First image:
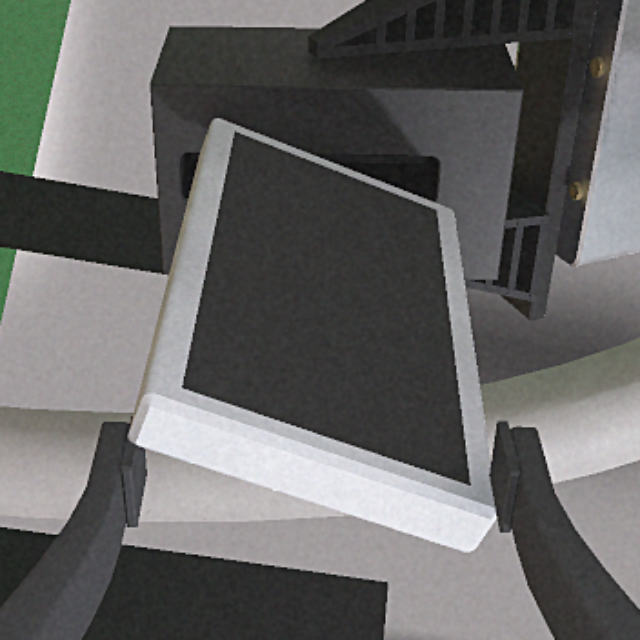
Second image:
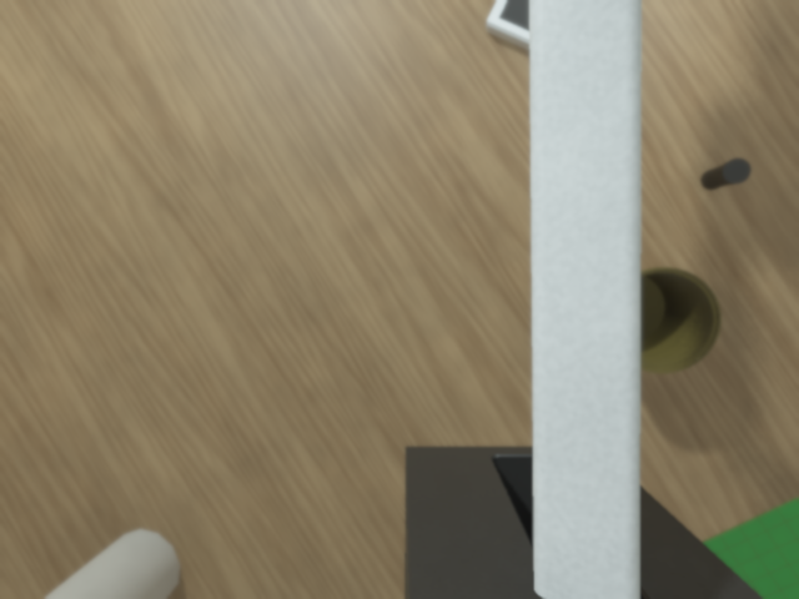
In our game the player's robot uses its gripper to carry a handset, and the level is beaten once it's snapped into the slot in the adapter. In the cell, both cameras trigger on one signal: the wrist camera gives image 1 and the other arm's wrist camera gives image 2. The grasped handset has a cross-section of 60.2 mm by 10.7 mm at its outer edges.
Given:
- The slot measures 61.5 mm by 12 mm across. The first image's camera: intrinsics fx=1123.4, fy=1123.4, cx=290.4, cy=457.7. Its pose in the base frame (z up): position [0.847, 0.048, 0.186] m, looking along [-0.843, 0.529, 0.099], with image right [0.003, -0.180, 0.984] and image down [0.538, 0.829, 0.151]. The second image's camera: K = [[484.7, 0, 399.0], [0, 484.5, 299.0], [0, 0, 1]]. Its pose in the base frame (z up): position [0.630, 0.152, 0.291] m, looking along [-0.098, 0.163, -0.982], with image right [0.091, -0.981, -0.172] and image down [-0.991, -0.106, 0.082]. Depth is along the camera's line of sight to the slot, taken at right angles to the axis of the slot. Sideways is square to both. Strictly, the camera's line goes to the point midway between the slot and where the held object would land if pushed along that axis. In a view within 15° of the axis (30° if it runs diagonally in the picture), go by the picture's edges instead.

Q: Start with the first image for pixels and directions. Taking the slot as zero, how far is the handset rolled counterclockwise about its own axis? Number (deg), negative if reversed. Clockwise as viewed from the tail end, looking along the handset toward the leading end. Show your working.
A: Across its leading end, its midline runs from [212, 137] to [440, 225]
Matched to the slot, that would run from [205, 178] to [452, 185]
So it's rolled about 21° clockwise
Answer: -21

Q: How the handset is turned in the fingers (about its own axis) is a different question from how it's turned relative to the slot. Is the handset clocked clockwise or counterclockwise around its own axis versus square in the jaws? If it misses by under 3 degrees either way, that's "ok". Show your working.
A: Across its leading end, its midline runs from [212, 137] to [440, 225]
Square in the fingers, that would run from [205, 178] to [452, 185]
So it's rolled about 21° clockwise
Answer: Clockwise

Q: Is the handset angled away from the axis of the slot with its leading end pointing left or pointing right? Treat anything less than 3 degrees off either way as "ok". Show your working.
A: Leading end at [328, 182]
50 mm back along its center line: [324, 293]
If it were straight, that would be at [330, 288]
The difference has a component of 5.9 px left
At about 5.07 px/mm, that's 5.9 / 5.07 = 1.2 mm
Its tail end leans asin(1.2 / 50) = 1° that way, so its leading end points right
Answer: ok

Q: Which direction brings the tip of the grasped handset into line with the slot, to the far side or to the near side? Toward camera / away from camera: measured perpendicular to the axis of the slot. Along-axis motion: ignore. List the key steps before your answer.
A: The first image: leading end at [328, 182], slot at [308, 179]
The second image: leading end at [585, 496], slot at [558, 524]
Let g be the gap along the axis, d the offset away from the first image's camera, and s the offset to the right in the first image
s ≈ 4.7 mm
In the first image it looks 0.5 mm out along the axis: 0.4 g + 0.91 d - 0.02 s = 0.5
In the second image it looks 4.9 mm out along the axis: 0.88 g - 0.16 d - 0.44 s = 4.9
Solving: g = 7.4 mm, d = -2.6 mm
Answer: Far side

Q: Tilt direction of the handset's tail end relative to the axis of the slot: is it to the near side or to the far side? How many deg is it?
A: Far side, 1 degree

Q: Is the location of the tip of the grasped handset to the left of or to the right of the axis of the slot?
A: Right

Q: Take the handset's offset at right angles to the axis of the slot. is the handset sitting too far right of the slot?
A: yes

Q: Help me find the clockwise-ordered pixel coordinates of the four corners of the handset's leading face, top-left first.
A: [218, 121], [447, 211], [433, 238], [206, 152]

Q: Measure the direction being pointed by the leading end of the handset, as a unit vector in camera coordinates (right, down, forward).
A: [0.04, -0.63, 0.78]

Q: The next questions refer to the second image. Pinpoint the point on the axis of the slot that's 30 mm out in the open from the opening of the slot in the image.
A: [562, 354]

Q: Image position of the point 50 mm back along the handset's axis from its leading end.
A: [584, 188]

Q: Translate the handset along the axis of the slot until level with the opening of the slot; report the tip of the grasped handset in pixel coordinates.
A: [583, 539]

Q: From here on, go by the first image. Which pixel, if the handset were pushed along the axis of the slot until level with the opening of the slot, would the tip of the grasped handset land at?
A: [328, 168]

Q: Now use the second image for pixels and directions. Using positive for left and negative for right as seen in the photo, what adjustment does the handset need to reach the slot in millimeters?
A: +4.2 mm

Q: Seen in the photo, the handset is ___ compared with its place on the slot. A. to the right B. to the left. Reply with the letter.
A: A

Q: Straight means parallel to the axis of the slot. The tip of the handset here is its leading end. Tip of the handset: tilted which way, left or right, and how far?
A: 2° to the right

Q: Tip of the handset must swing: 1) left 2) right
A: 1

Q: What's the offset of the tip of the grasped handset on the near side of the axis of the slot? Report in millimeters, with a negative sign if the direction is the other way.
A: 3.5

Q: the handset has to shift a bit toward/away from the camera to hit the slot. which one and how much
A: away, 3.5 mm
